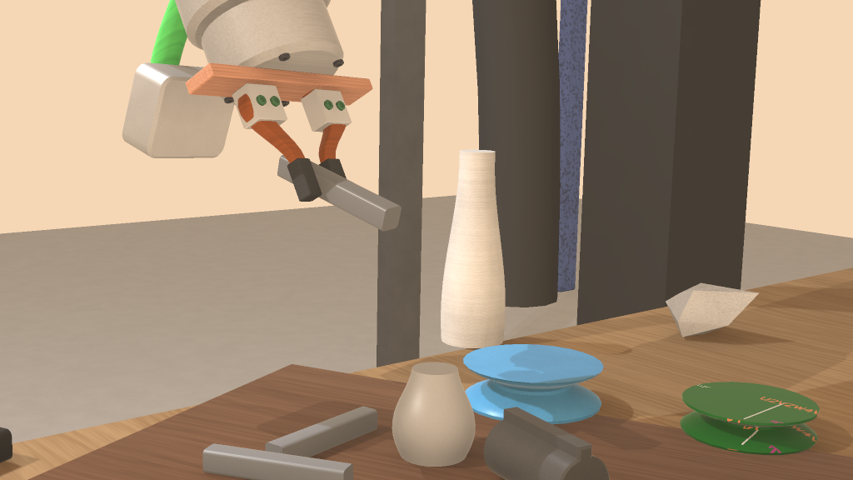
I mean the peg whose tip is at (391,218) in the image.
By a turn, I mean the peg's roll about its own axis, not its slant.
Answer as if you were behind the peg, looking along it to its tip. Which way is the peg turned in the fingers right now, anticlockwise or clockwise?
Clockwise
